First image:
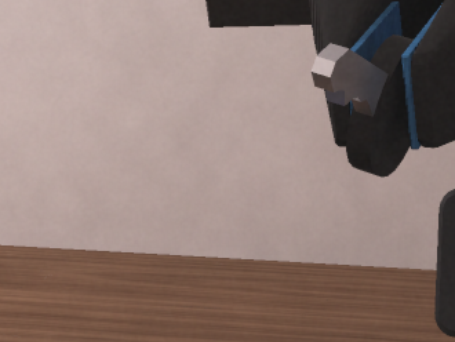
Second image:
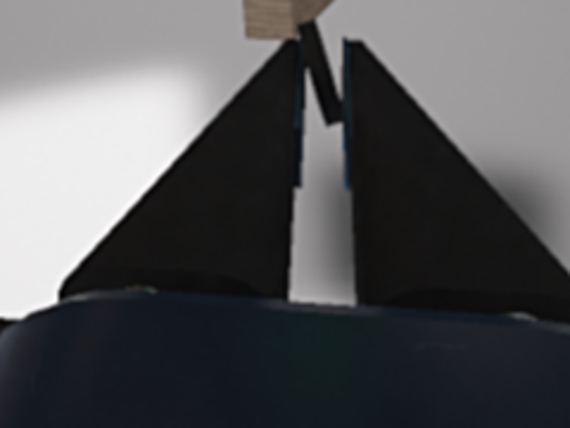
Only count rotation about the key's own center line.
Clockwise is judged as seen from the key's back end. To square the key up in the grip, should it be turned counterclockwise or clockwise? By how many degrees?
Clockwise, 17°
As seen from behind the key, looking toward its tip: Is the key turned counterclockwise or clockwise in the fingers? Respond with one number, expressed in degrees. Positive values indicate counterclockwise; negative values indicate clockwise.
17
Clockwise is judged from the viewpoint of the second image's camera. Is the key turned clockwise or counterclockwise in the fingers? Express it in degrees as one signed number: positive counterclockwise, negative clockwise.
17
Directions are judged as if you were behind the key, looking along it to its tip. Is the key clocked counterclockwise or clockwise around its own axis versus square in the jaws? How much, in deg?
Counterclockwise, 17°
